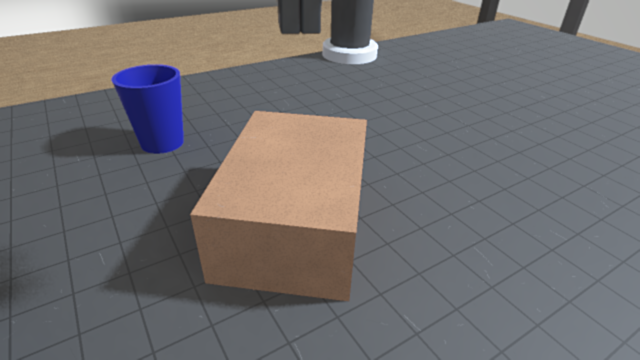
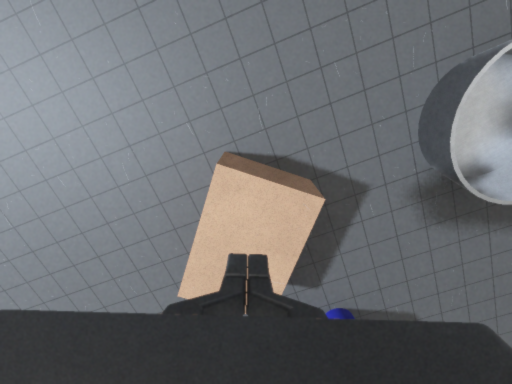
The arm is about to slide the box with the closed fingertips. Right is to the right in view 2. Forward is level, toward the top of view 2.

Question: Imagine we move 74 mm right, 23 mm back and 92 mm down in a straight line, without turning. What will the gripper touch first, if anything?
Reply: Nothing
